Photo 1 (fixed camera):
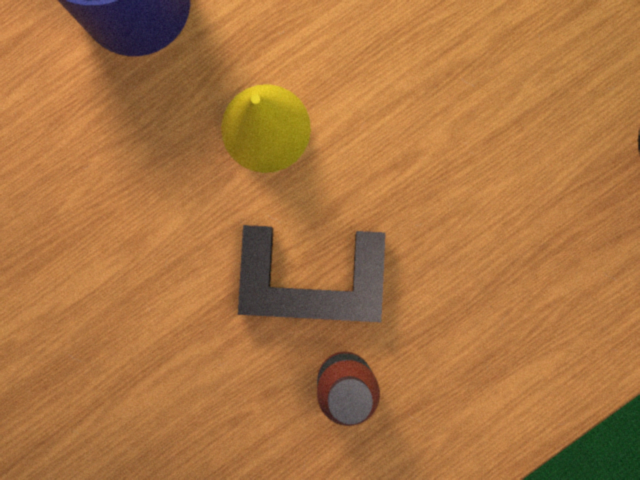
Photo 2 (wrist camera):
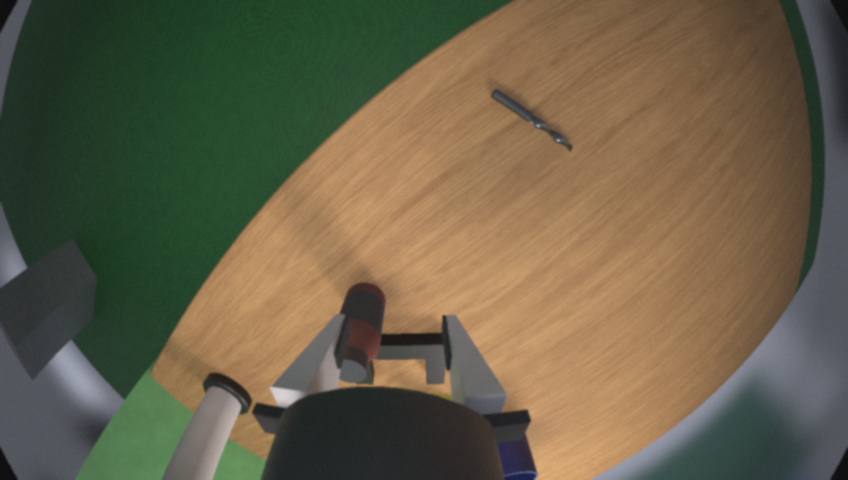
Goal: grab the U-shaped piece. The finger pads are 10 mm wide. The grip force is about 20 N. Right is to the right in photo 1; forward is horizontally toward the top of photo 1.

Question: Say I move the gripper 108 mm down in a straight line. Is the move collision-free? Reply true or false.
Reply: true
